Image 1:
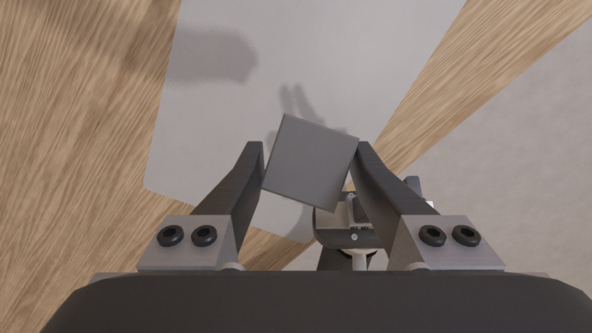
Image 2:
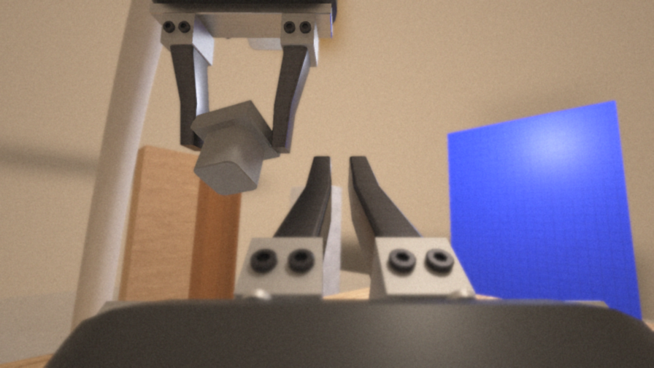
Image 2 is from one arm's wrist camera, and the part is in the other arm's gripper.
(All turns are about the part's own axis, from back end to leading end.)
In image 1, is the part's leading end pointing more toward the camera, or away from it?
away

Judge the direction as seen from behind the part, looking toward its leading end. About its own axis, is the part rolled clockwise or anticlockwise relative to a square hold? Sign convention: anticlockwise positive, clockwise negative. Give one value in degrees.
-19
